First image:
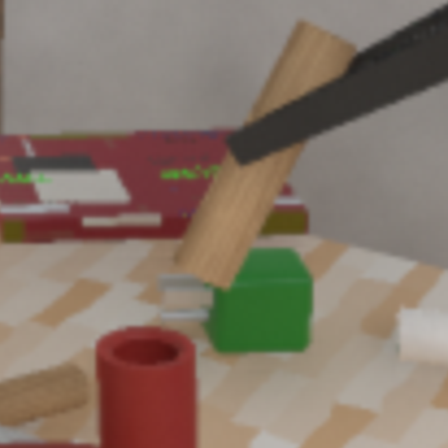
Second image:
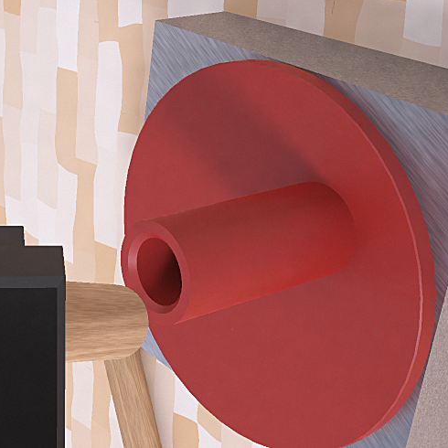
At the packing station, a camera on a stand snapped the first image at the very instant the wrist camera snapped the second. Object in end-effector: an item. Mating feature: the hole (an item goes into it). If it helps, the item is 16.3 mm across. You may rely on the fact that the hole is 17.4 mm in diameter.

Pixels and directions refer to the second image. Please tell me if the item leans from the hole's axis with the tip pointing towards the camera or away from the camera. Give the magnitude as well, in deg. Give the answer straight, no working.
30 degrees away
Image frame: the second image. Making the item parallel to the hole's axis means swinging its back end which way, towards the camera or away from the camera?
Away
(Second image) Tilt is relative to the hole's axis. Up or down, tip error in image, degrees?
Down 8°
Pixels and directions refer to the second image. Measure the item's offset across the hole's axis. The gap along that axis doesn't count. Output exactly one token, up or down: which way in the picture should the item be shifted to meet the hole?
up
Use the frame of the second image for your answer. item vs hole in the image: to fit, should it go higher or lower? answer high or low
high
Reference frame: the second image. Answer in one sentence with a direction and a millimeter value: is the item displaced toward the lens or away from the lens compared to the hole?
It is displaced 14 mm toward the lens.
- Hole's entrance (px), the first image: [145, 347]
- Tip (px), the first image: [200, 272]
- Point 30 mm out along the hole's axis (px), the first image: [142, 244]
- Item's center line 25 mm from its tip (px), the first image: [244, 189]
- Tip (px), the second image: [114, 321]
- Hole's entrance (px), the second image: [153, 273]
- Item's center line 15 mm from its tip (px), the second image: [81, 321]
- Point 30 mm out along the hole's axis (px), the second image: [53, 300]
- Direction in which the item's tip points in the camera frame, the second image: [0.54, 0.11, 0.83]
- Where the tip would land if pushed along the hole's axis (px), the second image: [199, 296]
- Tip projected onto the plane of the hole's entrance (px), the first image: [202, 359]
